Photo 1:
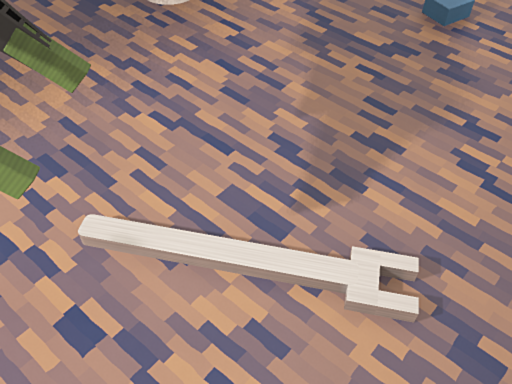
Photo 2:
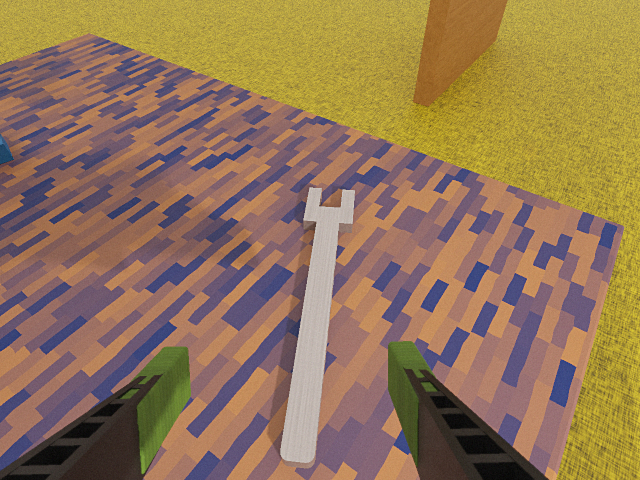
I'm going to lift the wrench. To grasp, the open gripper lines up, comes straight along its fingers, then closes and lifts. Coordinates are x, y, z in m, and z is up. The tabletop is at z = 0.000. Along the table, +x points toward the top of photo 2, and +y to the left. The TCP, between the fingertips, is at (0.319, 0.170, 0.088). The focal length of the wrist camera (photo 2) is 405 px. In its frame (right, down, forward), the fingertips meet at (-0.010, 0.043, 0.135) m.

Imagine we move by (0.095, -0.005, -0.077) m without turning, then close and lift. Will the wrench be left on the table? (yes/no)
no

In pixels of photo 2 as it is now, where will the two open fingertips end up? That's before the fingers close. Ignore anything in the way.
(260, 282) and (365, 280)

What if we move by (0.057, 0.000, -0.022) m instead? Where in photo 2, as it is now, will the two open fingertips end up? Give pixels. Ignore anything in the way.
(228, 277) and (368, 274)

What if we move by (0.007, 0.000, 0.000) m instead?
(194, 353) and (385, 348)
